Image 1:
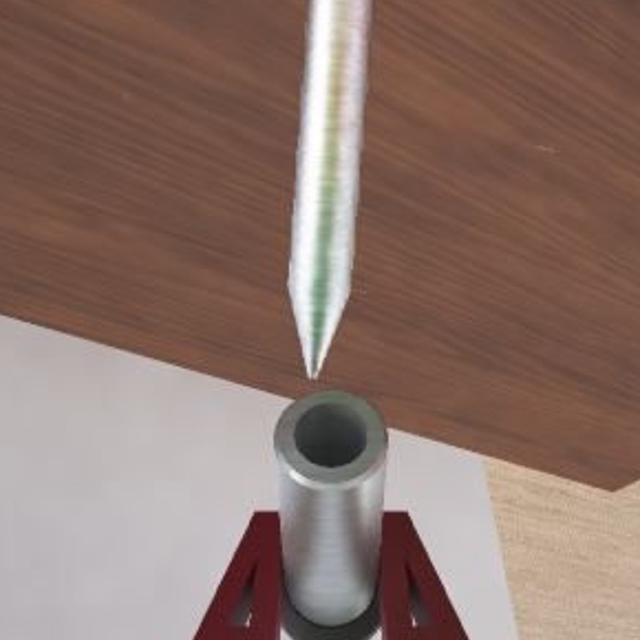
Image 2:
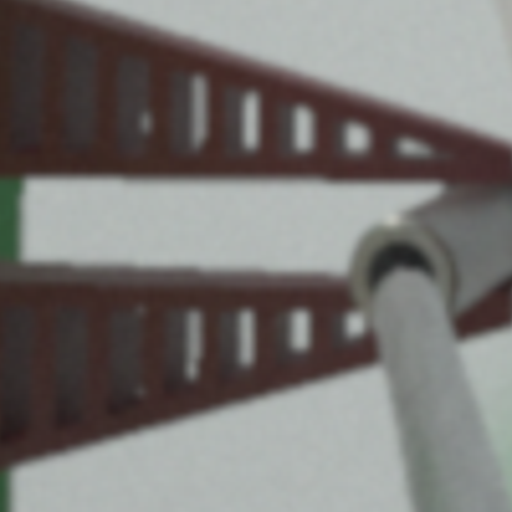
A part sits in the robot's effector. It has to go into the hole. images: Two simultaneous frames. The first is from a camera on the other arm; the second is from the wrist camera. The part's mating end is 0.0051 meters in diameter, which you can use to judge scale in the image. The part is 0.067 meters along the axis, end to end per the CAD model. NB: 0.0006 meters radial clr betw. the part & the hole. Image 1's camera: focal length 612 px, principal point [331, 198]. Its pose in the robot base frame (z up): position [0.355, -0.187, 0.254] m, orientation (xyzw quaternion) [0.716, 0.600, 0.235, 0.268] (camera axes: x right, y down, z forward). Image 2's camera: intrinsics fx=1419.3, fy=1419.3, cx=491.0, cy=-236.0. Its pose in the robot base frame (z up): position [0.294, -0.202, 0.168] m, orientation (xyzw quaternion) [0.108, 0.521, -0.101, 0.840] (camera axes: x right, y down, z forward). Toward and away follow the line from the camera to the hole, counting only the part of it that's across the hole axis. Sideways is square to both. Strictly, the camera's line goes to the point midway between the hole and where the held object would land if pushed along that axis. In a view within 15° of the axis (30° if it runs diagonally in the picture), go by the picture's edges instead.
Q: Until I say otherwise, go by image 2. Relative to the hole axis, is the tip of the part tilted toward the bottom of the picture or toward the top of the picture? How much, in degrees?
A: up, 17°
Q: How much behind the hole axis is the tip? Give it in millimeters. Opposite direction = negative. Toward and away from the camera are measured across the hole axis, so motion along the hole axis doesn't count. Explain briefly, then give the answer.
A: Image 2: tip at [398, 274], hole at [400, 279]
Image 1: tip at [312, 377], hole at [331, 433]
Let g be the gap along the axis, d the offset away from image 2's camera, and s the offset downward in image 2
s ≈ -0.4 mm
In image 2 it looks 0.0 mm out along the axis: 0.42 g + 0.91 d = 0.0
In image 1 it looks 4.3 mm out along the axis: 0.58 g - 0.7 d + 0.42 s = 4.3
Solving: g = 4.9 mm, d = -2.3 mm
=> -2.3
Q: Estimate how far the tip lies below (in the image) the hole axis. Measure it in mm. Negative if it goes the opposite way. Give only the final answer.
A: -0.4
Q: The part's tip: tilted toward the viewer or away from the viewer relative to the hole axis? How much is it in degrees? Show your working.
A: Tip at [398, 274]
30 mm back along its center line: [440, 428]
If it were straight, that would be at [211, 383]
The difference has a component of 159.5 px toward the viewer
At about 15.53 px/mm, that's 159.5 / 15.53 = 10.3 mm
Its rear end leans asin(10.3 / 30) = 20° that way, so its tip points away from the viewer
=> away, 20°
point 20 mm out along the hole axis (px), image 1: [331, 245]
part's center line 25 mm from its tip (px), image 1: [336, 67]
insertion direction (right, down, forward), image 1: [0.00, 0.83, 0.55]
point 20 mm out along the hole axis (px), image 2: [294, 341]
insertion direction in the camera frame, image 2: [0.31, 0.12, 0.94]
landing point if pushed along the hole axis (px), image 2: [420, 261]
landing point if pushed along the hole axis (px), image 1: [313, 415]
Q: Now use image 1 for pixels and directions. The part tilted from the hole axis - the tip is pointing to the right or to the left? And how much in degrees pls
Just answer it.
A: left, 5°
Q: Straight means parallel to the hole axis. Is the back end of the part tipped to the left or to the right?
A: right
